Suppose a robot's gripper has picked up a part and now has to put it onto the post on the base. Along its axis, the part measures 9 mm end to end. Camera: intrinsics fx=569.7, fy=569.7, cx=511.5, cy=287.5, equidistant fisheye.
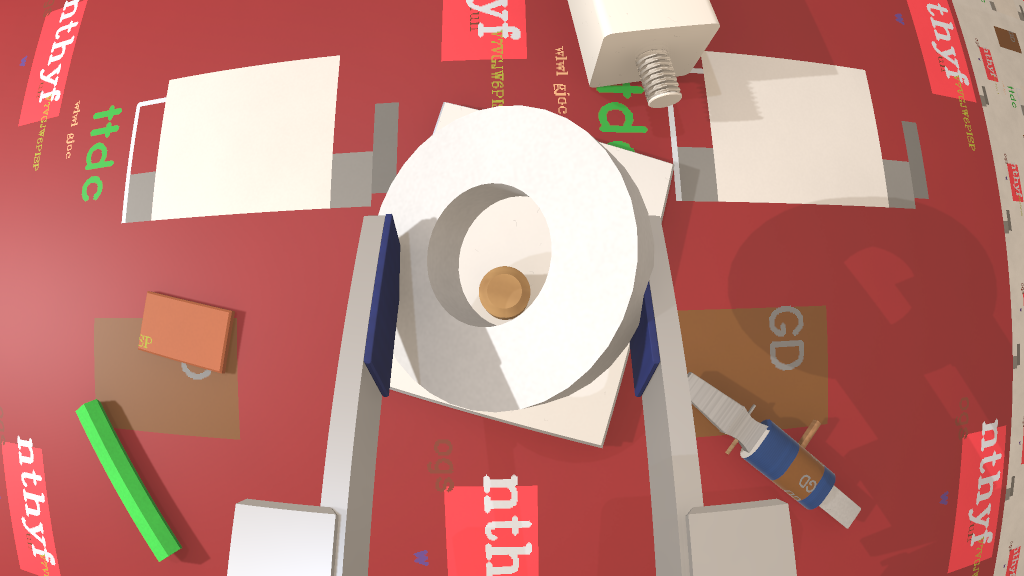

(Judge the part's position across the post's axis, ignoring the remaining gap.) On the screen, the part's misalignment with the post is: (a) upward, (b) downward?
(a) upward
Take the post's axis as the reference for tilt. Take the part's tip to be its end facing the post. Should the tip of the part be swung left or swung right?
It should be swung left.
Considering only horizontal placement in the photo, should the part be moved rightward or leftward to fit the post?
It should be moved leftward.
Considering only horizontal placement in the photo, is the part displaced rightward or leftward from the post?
It's displaced rightward.
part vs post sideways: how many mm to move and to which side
2 mm, left
